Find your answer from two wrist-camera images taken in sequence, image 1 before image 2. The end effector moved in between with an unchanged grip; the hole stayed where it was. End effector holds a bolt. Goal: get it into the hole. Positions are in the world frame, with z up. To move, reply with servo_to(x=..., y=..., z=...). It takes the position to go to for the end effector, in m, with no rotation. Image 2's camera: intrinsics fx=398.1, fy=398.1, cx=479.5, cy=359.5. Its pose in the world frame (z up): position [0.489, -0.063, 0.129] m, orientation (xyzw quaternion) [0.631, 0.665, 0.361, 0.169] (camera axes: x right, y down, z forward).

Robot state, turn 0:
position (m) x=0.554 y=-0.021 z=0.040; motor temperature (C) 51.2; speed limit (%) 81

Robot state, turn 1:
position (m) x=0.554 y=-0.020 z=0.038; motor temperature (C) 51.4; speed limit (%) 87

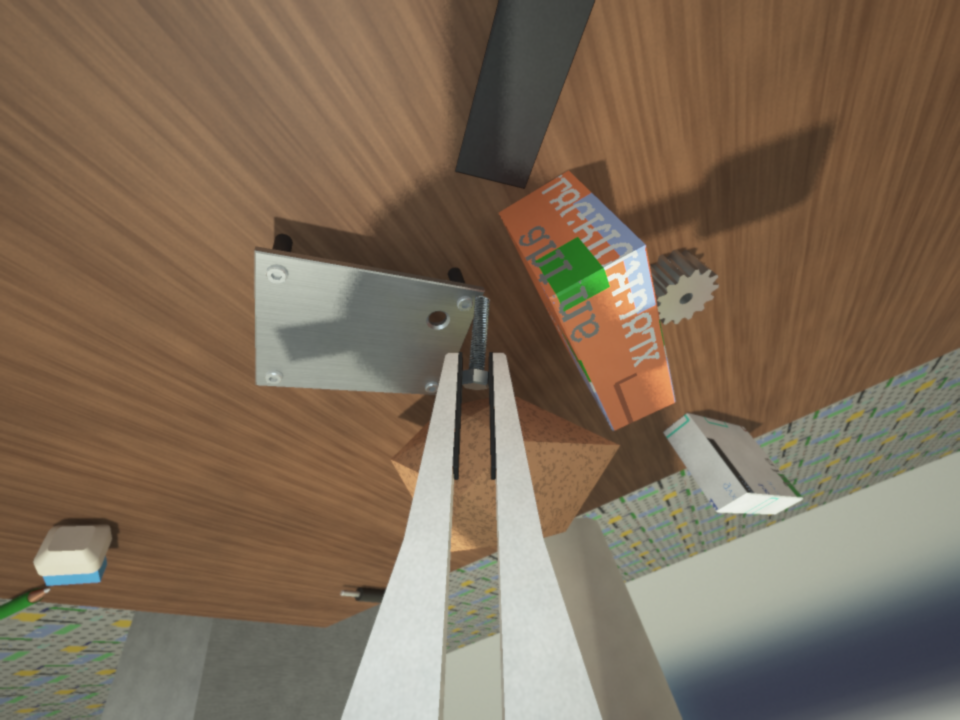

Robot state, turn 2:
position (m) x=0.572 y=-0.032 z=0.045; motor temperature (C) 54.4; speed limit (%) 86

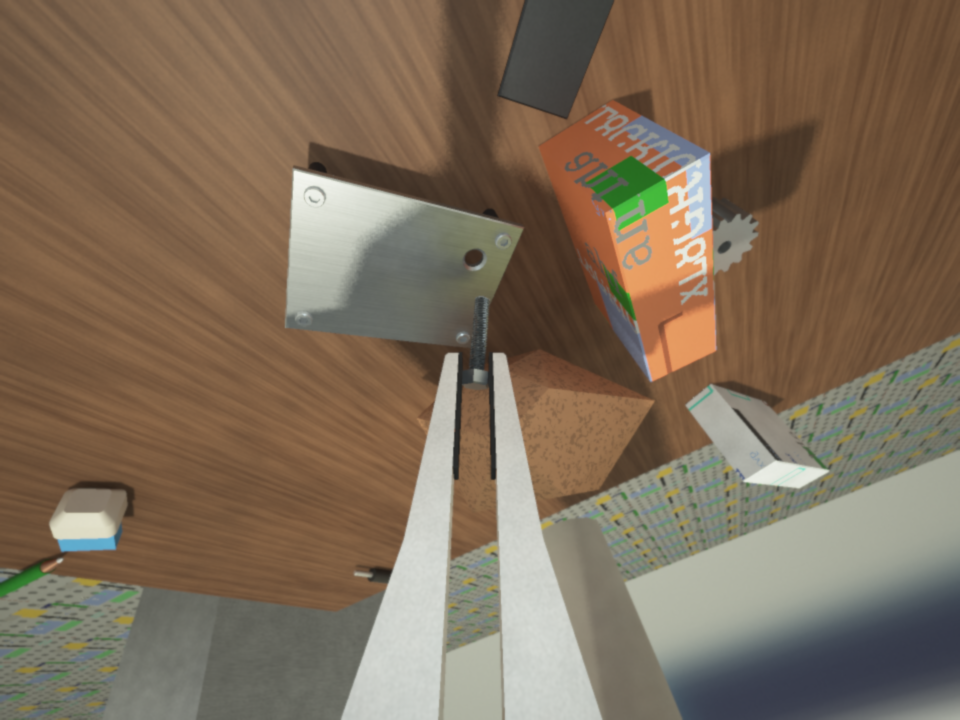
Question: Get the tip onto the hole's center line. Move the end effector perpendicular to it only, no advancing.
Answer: servo_to(x=0.563, y=-0.034, z=0.045)
